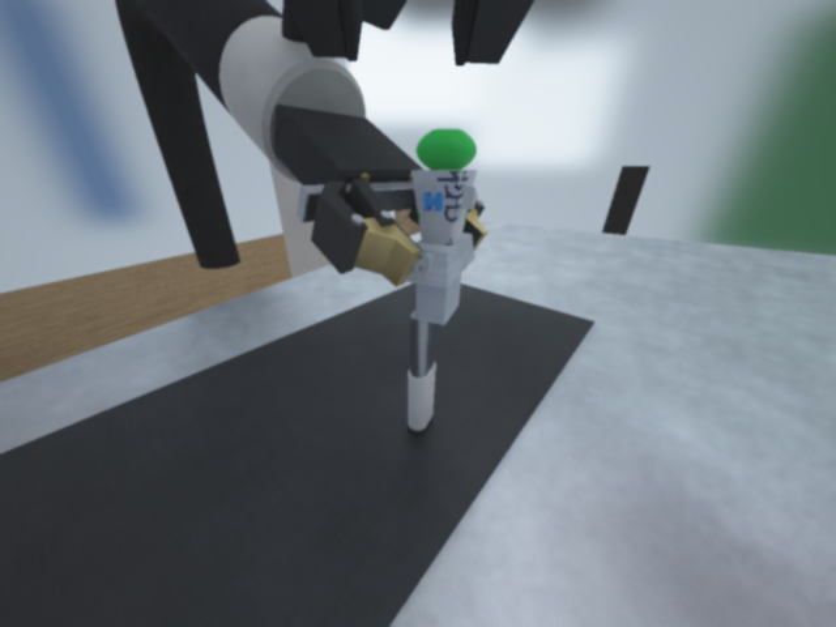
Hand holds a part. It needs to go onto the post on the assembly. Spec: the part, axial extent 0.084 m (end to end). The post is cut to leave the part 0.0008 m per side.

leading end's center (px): (437, 311)
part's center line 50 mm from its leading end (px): (443, 216)
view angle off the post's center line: 63.2 degrees
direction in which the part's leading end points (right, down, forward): [0.00, 0.88, 0.47]
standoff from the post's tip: 1 mm
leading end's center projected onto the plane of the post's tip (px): (437, 313)
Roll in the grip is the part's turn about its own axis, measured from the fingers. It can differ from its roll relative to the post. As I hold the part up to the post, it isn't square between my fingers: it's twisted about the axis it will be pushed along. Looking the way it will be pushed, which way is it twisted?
Counterclockwise
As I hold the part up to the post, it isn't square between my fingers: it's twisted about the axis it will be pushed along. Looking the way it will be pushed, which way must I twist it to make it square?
Clockwise
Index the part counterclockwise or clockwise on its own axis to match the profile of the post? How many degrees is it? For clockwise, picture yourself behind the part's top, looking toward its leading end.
clockwise, 2.4 degrees
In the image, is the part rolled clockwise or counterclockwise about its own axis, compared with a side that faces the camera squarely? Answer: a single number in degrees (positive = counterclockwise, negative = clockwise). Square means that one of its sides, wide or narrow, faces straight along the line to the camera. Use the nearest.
-18.5
